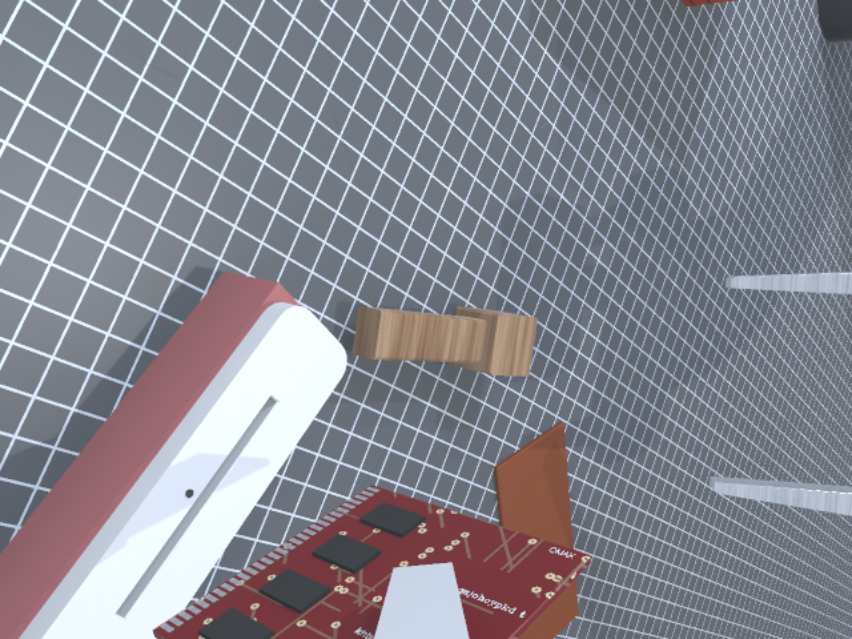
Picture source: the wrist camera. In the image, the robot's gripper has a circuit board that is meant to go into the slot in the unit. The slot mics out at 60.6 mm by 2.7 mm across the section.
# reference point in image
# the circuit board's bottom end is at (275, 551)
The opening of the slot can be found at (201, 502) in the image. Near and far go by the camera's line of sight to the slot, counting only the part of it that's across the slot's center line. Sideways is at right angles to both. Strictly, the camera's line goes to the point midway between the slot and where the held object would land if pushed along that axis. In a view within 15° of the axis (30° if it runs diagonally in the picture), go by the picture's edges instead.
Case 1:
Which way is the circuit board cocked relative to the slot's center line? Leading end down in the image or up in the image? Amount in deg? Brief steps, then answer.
Leading end at (275, 551)
30 mm back along its center line: (371, 595)
If it were straight, that would be at (366, 606)
The difference has a component of 11.8 px up in the image
At about 5.54 px/mm, that's 11.8 / 5.54 = 2.1 mm
Its rear end leans asin(2.1 / 30) = 4° that way, so its leading end points down in the image
Answer: 4° down
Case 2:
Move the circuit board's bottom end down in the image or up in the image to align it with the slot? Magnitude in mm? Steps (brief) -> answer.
Leading end at (275, 551), slot at (201, 502)
Gap along the axis ≈ 30.1 mm
Pushed straight in, it lands at (202, 508)
Its miss has a component of 5.5 px down in the image
Scale that way ≈ 4.38 px/mm
Offset = 5.5 / 4.38 = 1.3 mm
Answer: 1.3 mm up
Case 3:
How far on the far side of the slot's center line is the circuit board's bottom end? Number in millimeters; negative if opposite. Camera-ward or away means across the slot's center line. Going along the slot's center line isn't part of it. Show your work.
Leading end at (275, 551), slot at (201, 502)
Gap along the axis ≈ 30.1 mm
Pushed straight in, it lands at (202, 508)
Its miss has a component of 4.3 px away from the camera
Scale that way ≈ 3.35 px/mm
Offset = 4.3 / 3.35 = 1.3 mm
Answer: +1.3
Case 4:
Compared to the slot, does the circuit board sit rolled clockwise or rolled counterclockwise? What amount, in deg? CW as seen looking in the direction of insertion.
33° clockwise
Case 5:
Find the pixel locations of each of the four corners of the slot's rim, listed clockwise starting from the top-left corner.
(271, 396), (277, 402), (124, 618), (116, 614)
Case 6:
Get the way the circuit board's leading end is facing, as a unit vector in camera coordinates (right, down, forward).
[-0.74, -0.09, 0.67]
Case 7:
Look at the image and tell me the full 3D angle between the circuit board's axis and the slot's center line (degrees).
4
